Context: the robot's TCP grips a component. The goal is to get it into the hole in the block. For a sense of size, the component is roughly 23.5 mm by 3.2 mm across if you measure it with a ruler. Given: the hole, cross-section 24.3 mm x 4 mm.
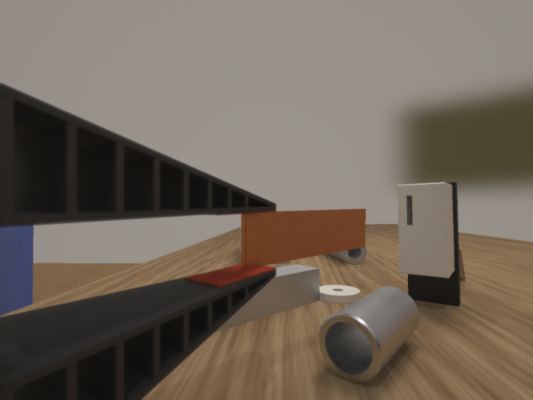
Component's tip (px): (363, 227)
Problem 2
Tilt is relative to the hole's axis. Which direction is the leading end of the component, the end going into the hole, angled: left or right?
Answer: right
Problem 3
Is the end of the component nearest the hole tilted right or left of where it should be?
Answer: right
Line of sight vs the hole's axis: 12.4°
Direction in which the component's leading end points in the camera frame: [0.75, 0.00, 0.66]
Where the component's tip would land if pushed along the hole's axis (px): (398, 222)
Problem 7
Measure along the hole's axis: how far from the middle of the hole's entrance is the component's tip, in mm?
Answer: Can't tell exactly when looking along the axis: probably 79 to 108 mm. A look from the side would settle it.
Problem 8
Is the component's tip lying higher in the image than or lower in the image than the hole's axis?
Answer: Lower
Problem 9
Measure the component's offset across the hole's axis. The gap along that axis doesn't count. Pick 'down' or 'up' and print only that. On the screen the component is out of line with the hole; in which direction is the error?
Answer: down
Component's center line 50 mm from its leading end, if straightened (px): (327, 232)
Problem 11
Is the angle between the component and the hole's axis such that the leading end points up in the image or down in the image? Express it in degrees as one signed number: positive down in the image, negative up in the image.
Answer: -0.8
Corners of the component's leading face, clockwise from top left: (361, 208), (365, 208), (365, 246), (361, 246)
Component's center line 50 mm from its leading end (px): (310, 233)
